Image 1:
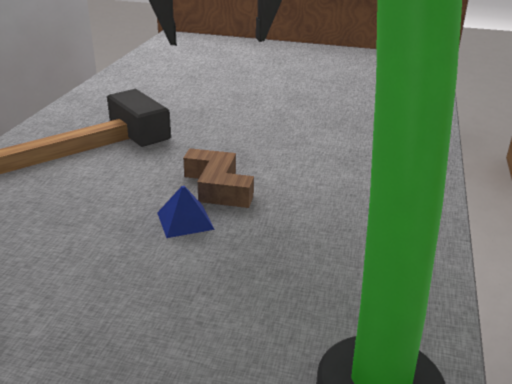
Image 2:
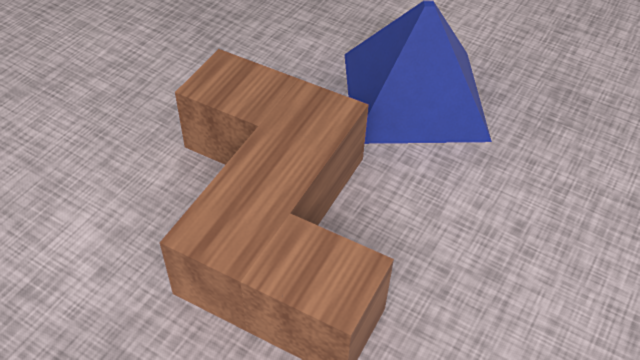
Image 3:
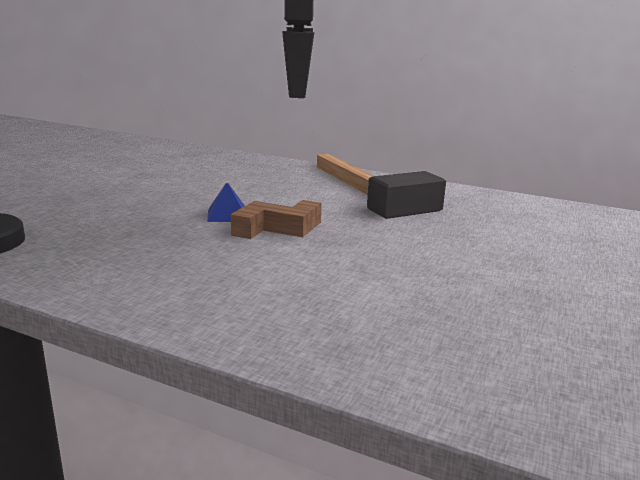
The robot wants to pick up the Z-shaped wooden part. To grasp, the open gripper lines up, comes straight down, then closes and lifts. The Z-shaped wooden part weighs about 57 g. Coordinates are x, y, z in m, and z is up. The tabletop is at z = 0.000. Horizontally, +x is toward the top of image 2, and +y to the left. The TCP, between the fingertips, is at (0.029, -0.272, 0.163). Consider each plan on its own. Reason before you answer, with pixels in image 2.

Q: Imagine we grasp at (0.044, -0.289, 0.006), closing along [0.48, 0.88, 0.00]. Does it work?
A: Open fingertips: (191, 171) and (431, 280)
Their height above the table: 0.006 m
Way in: clear.
The fingers overlap it by 0.020 m from their tips.
Width at the pads: 0.025 m
Once gripped, the pads press on it head-on.
Weight: about 57 g
Center of mass: (274, 195), 0.000 m horizontally from the middle of where it's gripped
The pads can hold that.
Answer: Yes.

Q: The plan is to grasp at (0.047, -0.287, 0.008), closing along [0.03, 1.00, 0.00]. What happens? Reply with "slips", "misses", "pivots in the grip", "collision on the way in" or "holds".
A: Open fingertips: (163, 206) and (435, 216)
Their height above the table: 0.008 m
Way in: clear.
The fingers overlap it by 0.019 m from their tips.
Width at the pads: 0.034 m
Once gripped, the pads press on it head-on.
Weight: about 57 g
Center of mass: (274, 195), 0.002 m horizontally from the middle of where it's gripped
The pads can hold that.
Answer: holds

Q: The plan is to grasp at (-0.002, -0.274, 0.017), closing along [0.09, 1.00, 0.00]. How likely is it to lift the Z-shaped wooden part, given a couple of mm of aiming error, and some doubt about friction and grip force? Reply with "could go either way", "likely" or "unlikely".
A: Open fingertips: (79, 322) and (408, 353)
Their height above the table: 0.017 m
Way in: clear.
The fingers overlap it by 0.009 m from their tips.
They meet a corner or a slope.
That's too steep for friction to hold.
Answer: unlikely
